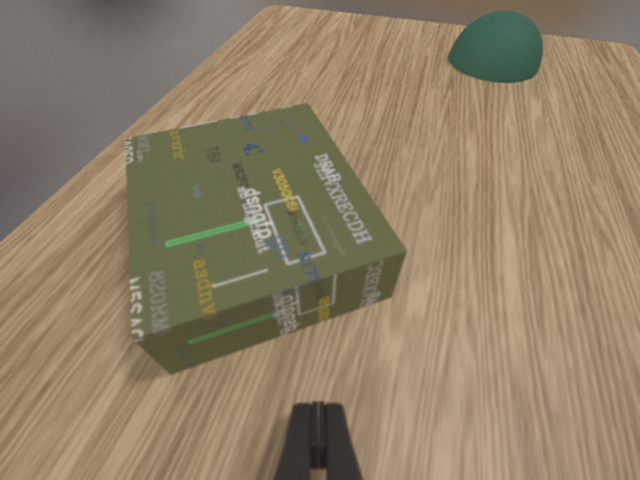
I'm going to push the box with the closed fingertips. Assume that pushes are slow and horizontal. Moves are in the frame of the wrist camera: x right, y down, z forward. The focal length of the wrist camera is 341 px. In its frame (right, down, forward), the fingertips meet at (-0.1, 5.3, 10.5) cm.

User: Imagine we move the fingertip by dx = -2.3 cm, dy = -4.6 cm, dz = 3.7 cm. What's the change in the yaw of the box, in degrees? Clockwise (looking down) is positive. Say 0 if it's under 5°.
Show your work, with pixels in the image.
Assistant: The push goes from (318, 411) to (264, 257).
In the image, it goes mostly up.
The center of mass is at (251, 214). Projected to the push's height, it's at (254, 225).
The push's line passes through the center of mass.
Pushing up, through the center of mass, slides it with almost no turn.
Answer: 0
